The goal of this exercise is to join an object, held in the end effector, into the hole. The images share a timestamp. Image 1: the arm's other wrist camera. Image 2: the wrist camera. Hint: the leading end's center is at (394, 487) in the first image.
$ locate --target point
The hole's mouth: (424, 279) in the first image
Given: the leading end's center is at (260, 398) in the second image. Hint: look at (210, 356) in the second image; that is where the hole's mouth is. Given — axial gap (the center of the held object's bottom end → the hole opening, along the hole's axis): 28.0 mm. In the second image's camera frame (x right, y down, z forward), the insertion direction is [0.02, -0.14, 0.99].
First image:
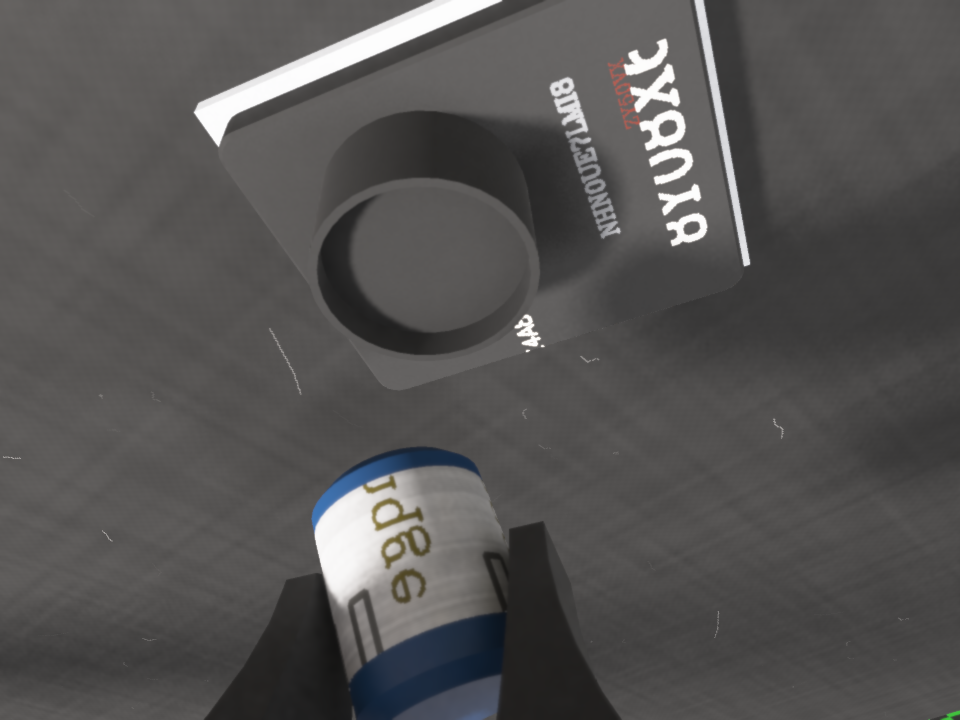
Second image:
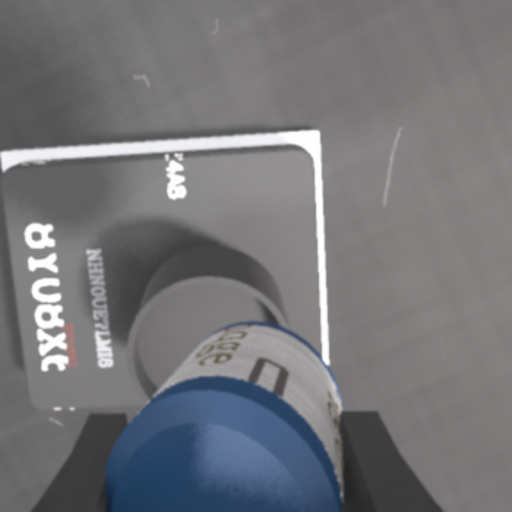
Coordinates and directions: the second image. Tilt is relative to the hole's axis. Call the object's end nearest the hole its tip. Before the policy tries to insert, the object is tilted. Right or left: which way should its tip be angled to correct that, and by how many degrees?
Left, 13 degrees
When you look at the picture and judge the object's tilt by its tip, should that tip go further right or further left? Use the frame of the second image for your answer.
The tip should go further left.
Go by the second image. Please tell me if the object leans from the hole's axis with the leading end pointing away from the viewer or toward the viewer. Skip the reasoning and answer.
Away
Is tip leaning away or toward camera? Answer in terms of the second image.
away
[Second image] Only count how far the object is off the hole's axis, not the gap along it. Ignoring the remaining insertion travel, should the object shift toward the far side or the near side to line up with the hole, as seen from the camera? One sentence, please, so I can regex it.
It should shift toward the far side.
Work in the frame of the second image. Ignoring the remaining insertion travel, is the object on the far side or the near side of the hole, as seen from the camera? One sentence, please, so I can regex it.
It is on the near side.
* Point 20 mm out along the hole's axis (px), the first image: (424, 377)
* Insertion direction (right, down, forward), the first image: [-0.05, -0.71, 0.71]
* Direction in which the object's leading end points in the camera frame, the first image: [-0.32, -0.75, 0.57]
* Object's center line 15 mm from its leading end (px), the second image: (240, 452)
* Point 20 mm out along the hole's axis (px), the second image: (206, 425)
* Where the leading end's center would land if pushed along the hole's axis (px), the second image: (251, 308)
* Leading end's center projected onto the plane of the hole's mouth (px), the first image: (399, 341)
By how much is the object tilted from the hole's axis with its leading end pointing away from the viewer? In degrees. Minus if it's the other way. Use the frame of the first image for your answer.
-6
